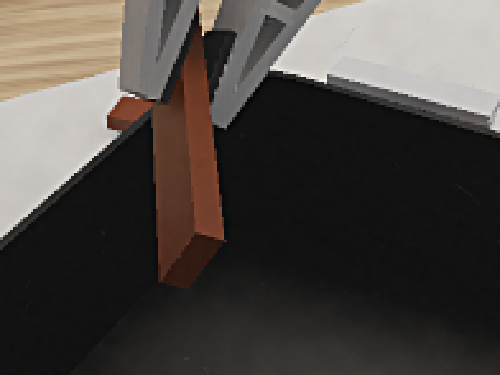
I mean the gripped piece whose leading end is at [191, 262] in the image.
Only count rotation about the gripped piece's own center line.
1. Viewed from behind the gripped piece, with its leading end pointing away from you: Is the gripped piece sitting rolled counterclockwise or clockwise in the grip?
Clockwise
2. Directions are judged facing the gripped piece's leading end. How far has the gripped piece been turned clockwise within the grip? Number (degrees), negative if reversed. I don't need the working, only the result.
-5
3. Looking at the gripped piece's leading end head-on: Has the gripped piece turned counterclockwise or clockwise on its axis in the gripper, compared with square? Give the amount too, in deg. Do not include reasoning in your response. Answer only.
Counterclockwise, 5°
